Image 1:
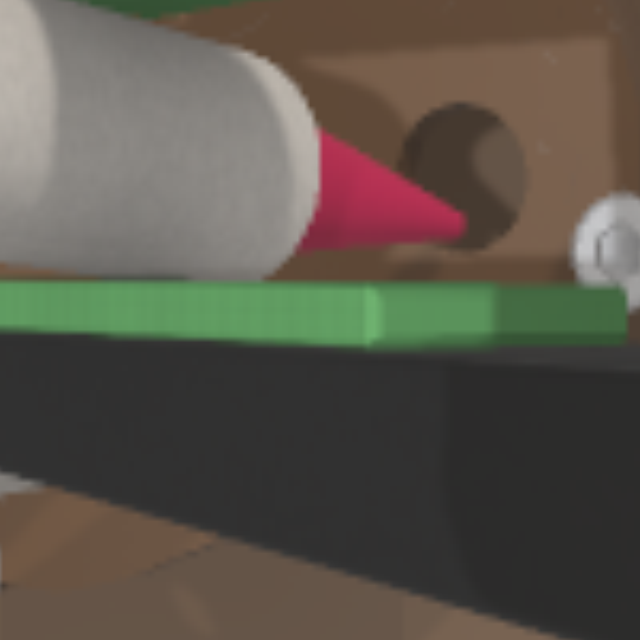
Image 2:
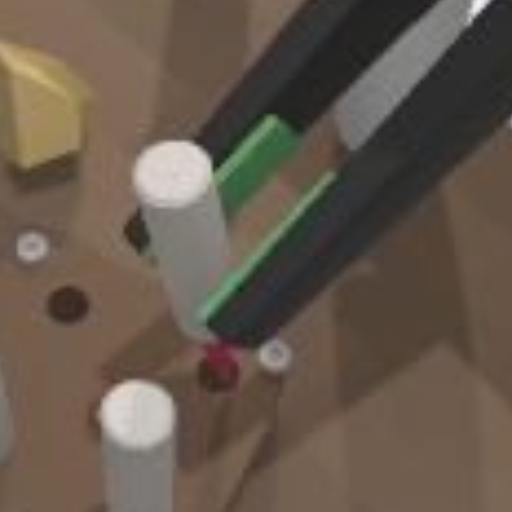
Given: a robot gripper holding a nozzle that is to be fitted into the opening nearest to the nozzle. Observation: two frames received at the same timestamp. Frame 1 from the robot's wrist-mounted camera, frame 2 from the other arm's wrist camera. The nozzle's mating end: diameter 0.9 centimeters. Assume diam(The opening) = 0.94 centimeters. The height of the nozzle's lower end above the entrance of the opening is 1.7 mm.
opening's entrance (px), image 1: [461, 178]
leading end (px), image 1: [452, 224]
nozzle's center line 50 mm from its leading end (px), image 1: [31, 129]
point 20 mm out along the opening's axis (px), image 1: [373, 164]
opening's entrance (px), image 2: [218, 373]
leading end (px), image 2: [227, 380]
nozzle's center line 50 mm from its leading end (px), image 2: [196, 265]
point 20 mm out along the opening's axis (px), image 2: [223, 328]
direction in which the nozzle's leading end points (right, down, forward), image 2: [0.15, 0.39, 0.91]
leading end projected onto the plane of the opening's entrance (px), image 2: [226, 383]
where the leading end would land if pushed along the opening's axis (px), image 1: [459, 225]

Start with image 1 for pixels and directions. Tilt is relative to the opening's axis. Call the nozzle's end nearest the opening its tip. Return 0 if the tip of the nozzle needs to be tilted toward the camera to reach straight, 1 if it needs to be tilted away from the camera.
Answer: 1

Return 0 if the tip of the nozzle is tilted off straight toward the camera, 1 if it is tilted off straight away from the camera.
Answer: 0

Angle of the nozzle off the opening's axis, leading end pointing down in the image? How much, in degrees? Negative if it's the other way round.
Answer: 3

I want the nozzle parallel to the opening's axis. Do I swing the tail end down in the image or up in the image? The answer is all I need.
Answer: down
